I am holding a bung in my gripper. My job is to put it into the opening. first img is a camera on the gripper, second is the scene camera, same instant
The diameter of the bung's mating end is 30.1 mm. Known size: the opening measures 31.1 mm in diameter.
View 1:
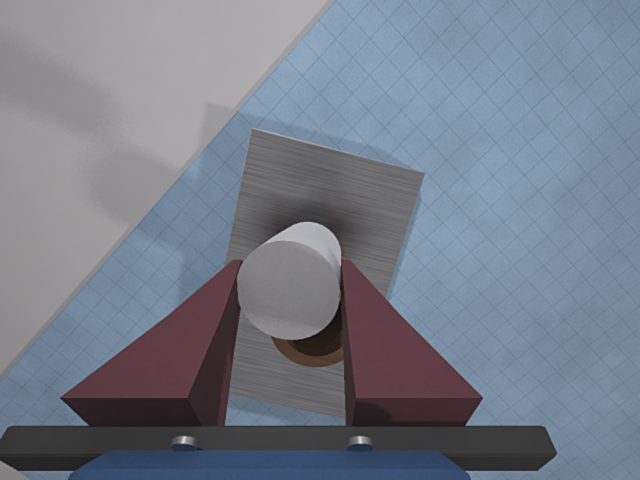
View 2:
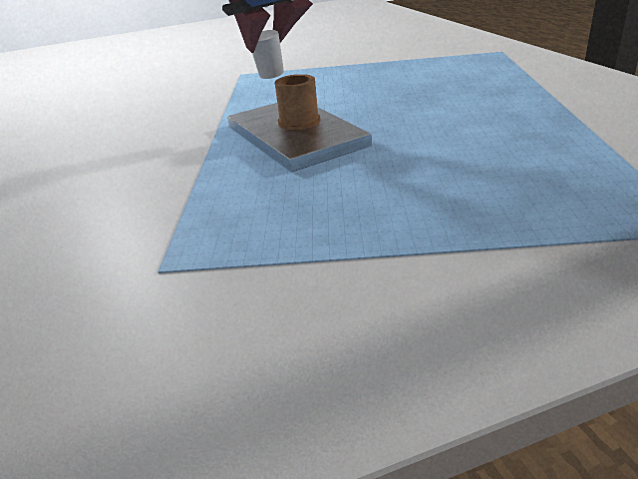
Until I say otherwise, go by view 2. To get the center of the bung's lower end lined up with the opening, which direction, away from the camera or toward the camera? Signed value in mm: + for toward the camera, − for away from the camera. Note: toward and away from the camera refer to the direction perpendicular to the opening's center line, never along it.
23.5
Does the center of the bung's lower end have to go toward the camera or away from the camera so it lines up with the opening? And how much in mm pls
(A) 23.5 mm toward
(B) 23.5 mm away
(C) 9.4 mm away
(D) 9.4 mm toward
A
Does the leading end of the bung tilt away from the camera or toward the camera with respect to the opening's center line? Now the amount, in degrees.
away, 5 degrees
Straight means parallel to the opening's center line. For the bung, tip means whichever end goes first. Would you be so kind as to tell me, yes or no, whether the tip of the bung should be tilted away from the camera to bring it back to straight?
No
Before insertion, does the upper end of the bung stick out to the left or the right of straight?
left
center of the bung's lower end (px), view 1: (308, 254)
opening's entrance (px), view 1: (316, 324)
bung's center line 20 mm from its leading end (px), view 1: (299, 269)
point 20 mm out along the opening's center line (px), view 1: (316, 348)
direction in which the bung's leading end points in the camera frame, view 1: [0.12, -0.24, 0.96]
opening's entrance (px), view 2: (294, 80)
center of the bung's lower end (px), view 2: (271, 73)
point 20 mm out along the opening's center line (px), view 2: (292, 60)
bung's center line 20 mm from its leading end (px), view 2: (267, 55)
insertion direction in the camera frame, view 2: [0.09, 0.83, 0.55]
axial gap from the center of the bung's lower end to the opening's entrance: 3.0 mm
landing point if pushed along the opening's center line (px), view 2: (271, 76)
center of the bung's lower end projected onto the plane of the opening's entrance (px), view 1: (308, 252)
